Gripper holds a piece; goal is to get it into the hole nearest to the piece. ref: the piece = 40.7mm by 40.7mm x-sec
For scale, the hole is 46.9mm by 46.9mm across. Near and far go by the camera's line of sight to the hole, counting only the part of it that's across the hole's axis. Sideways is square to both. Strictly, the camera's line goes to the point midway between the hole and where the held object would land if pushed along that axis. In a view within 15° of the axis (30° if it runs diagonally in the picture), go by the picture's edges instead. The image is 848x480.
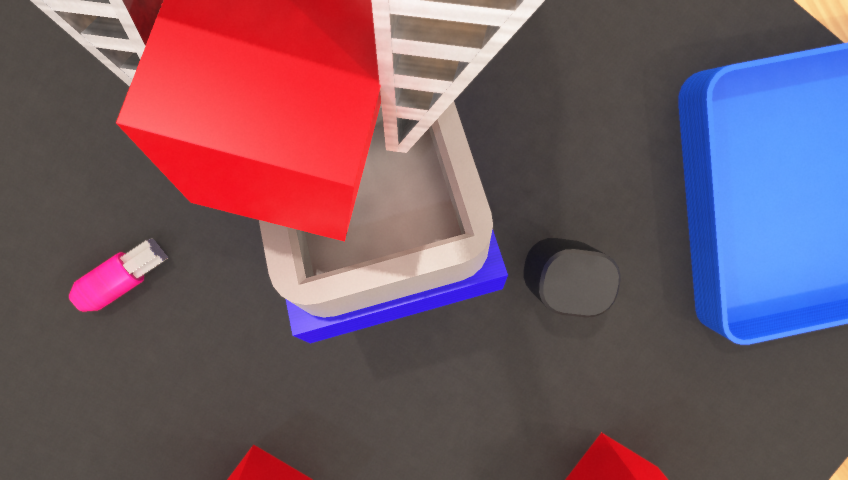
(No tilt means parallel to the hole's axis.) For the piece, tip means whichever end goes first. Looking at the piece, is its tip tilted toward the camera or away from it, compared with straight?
away

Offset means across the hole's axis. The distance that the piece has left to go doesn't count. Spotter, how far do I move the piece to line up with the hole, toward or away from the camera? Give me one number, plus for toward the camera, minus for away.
+11 mm

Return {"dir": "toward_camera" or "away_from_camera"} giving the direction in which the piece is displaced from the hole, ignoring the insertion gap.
{"dir": "away_from_camera"}

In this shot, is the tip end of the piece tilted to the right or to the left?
It's tilted to the left.

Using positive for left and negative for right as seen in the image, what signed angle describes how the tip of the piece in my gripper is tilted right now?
9°

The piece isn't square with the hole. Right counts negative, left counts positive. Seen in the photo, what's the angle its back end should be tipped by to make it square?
9°

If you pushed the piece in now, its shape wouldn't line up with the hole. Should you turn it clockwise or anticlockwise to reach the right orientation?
Turn it anticlockwise.

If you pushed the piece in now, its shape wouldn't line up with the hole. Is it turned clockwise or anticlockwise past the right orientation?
It's turned clockwise past it.

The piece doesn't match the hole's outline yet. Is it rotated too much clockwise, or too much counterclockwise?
It's rotated too much clockwise.

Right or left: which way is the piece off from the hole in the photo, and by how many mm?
Left, 15 mm

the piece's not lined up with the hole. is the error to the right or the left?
to the left
